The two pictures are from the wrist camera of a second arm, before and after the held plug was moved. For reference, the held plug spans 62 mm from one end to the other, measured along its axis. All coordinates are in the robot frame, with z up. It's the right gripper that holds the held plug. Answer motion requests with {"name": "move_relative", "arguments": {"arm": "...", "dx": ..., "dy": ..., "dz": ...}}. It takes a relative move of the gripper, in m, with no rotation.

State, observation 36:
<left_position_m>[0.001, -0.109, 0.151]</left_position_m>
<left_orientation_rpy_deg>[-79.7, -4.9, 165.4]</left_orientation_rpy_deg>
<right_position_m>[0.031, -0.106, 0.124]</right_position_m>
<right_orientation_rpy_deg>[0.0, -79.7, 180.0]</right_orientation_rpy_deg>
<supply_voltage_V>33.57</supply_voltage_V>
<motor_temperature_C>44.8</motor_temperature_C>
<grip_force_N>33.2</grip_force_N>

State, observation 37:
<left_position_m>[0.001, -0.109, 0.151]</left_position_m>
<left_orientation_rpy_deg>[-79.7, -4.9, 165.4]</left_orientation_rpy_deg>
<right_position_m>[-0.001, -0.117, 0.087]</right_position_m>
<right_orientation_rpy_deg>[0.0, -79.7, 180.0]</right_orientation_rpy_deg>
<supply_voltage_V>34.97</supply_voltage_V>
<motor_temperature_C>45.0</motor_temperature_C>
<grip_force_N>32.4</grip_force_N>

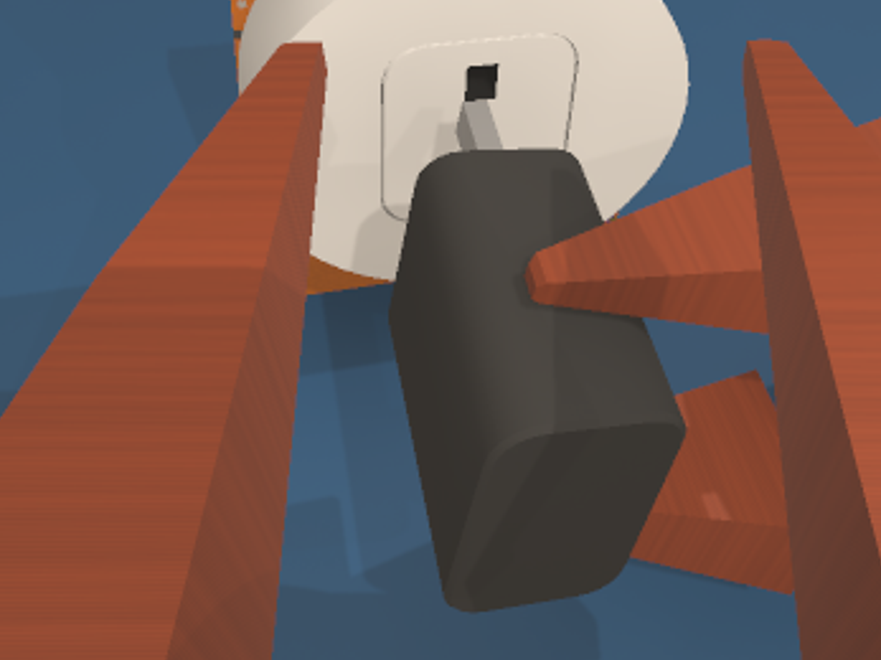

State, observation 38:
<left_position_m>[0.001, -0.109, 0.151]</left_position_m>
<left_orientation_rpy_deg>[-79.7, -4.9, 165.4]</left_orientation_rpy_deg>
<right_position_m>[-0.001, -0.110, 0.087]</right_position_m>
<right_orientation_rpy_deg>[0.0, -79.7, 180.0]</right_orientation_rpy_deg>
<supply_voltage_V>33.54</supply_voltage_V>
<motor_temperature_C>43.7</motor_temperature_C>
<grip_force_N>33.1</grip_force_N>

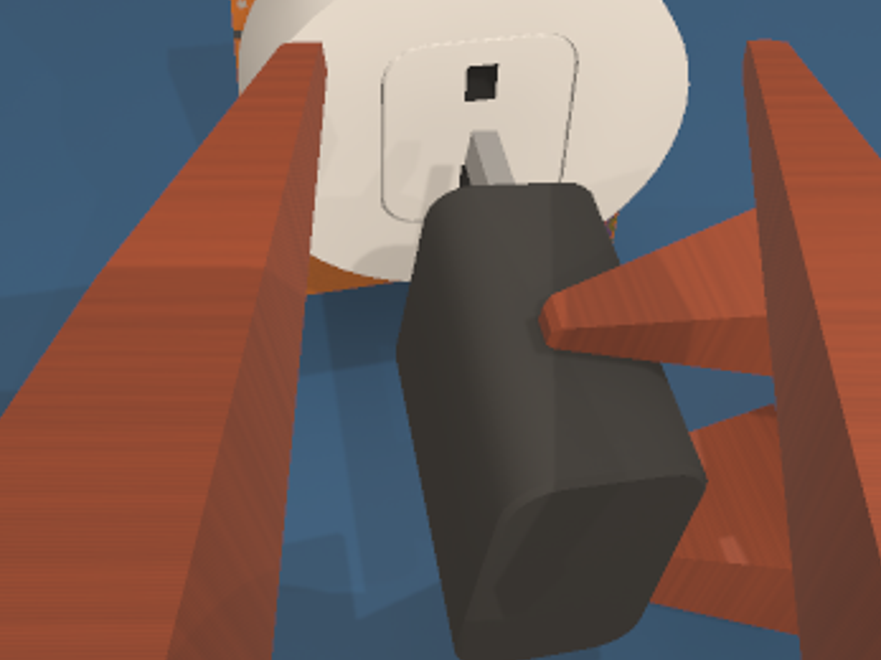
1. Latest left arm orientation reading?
[-79.7, -4.9, 165.4]

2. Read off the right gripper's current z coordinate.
0.087
